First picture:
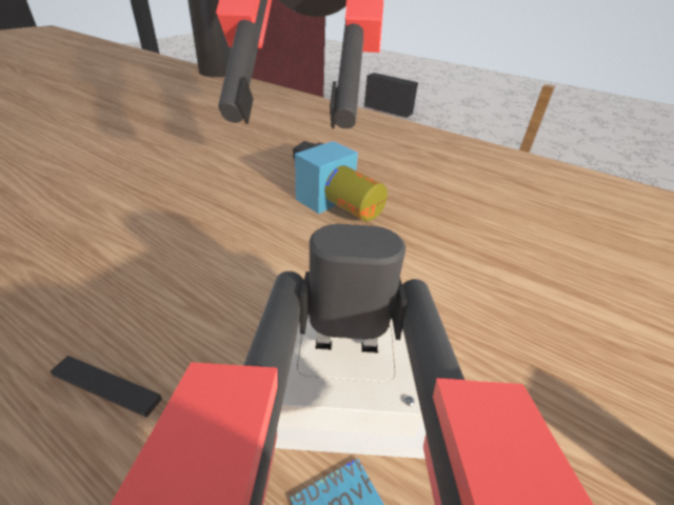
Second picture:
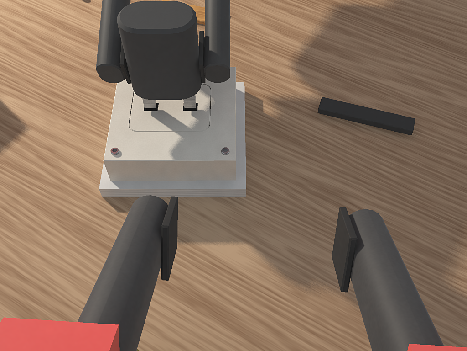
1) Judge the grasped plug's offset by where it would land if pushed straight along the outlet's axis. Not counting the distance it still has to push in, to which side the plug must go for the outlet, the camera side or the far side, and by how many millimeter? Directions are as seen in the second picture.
To the far side, 1.2 mm.

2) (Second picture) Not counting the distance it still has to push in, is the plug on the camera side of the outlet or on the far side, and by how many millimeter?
On the camera side, 1.2 mm.
